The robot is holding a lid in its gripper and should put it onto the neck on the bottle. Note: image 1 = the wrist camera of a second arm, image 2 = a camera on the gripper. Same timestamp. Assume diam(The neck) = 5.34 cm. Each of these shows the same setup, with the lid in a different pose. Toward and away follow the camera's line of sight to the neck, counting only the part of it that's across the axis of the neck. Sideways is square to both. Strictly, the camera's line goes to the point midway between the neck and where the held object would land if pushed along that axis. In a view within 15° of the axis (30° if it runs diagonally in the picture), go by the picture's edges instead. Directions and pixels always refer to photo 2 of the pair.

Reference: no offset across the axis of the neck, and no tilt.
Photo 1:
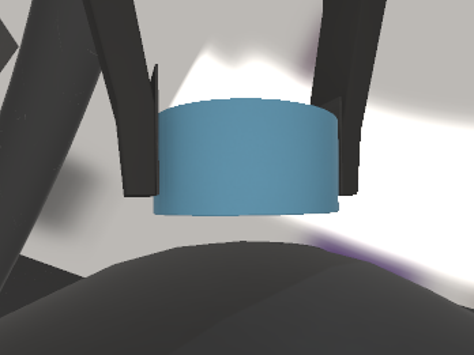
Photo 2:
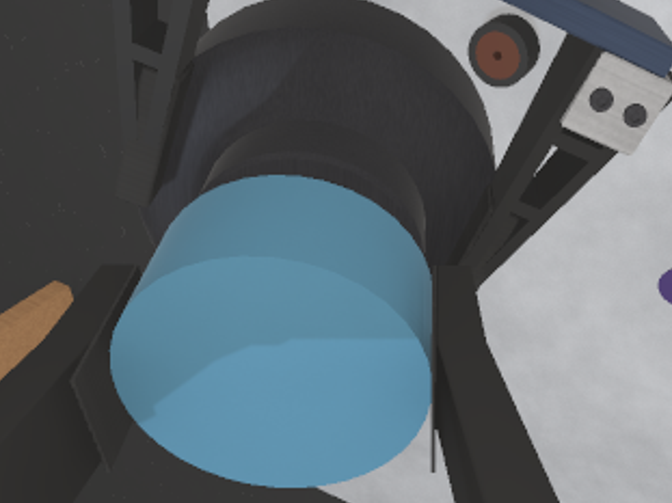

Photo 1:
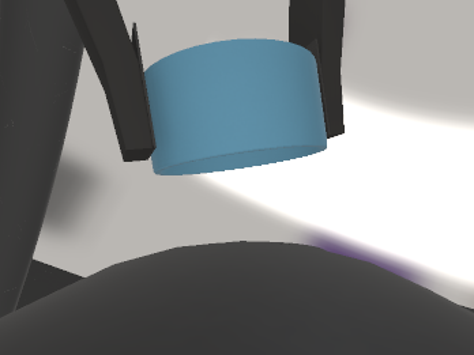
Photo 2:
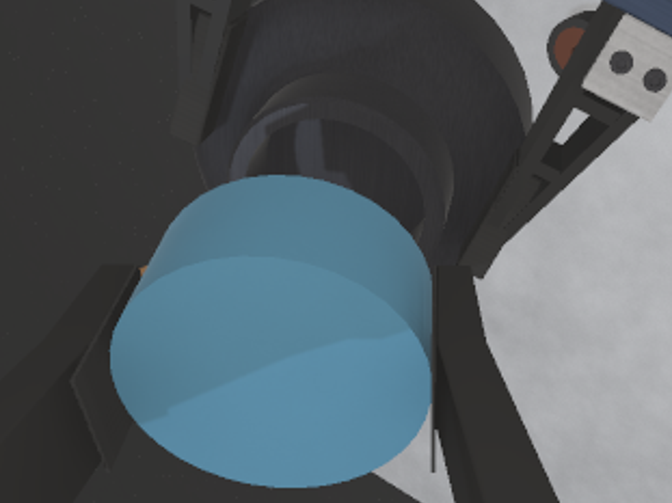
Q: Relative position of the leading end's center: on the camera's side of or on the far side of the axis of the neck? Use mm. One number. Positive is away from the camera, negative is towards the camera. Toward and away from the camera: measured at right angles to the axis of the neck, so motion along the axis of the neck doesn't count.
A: 4.9
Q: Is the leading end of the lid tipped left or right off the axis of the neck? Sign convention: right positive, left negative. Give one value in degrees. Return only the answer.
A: -8
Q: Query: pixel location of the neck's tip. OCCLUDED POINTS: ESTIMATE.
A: [333, 205]

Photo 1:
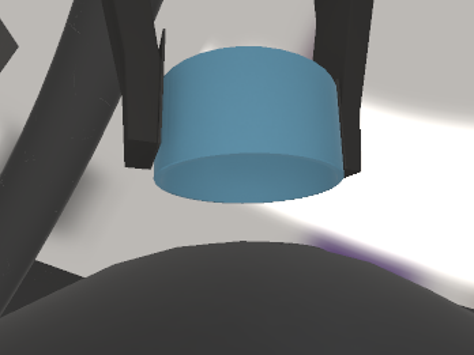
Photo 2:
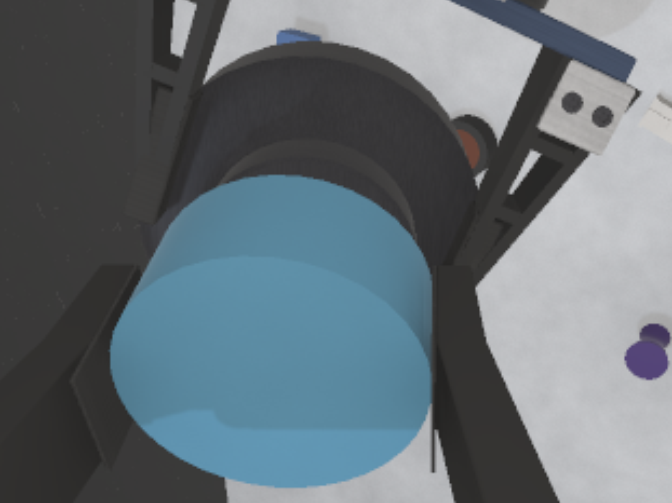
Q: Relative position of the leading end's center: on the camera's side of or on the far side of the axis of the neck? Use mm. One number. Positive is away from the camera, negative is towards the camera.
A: -2.8
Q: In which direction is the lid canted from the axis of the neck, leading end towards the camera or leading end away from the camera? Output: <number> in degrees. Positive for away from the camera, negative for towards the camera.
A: -12
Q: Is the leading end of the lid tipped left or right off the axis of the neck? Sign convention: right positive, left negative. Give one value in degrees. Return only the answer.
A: 1
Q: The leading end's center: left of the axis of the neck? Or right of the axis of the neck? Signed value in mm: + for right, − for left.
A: -0.6
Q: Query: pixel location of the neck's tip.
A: [306, 266]
